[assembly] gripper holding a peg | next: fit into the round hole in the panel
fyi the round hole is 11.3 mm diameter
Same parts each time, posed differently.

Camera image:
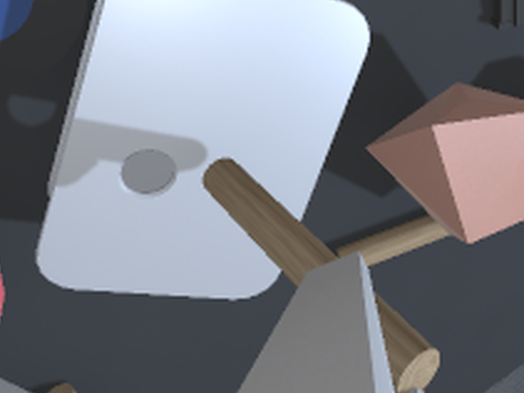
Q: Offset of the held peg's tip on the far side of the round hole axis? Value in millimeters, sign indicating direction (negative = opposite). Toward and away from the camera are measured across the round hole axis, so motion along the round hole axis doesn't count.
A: -1
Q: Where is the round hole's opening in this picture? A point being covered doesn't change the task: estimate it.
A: [147, 174]
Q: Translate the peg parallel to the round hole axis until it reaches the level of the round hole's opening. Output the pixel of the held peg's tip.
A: [216, 156]

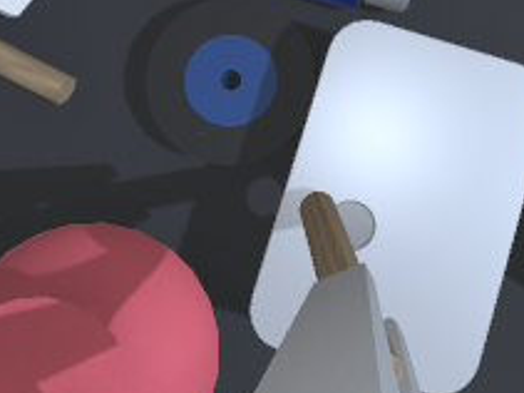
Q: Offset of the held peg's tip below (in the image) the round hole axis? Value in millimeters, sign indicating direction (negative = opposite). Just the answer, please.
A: -5
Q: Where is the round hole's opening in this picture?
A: [350, 226]
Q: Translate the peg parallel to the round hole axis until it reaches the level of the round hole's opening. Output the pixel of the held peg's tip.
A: [318, 207]

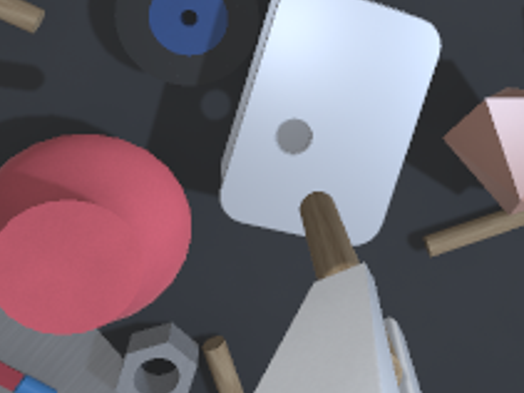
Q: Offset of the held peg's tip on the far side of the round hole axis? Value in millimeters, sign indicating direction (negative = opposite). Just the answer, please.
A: 0
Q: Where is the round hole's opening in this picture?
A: [293, 137]
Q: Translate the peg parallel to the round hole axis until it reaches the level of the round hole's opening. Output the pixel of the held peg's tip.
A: [293, 137]

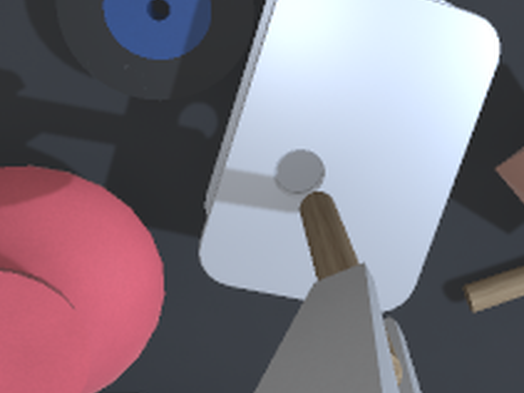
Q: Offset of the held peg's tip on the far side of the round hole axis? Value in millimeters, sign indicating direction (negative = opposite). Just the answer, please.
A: 8
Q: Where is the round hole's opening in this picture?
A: [299, 173]
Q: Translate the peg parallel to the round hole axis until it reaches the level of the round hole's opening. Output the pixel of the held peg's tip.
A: [315, 199]

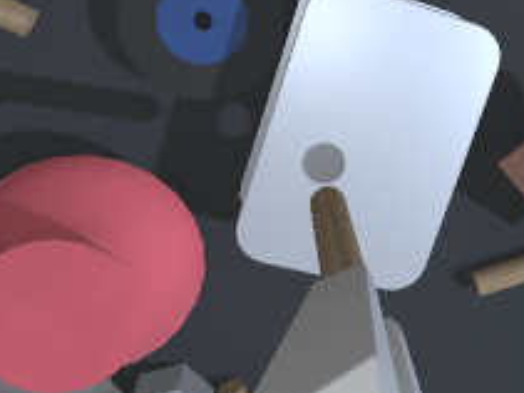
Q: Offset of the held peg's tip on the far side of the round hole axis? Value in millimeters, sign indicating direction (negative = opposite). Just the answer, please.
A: 0
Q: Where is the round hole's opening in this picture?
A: [323, 164]
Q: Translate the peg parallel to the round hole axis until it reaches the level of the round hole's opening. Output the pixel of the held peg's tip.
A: [319, 165]

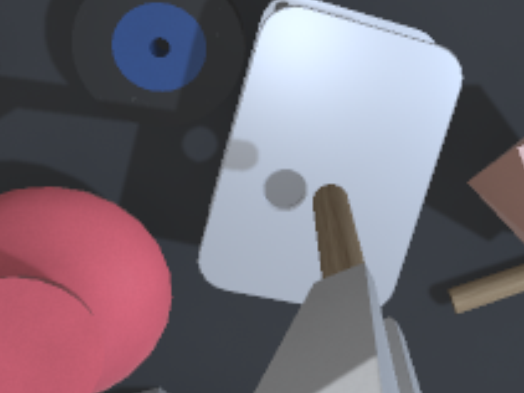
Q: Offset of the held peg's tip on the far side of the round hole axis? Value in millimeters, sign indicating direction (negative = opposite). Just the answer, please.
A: -6
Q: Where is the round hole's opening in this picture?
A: [284, 190]
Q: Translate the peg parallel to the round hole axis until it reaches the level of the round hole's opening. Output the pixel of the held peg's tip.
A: [323, 165]
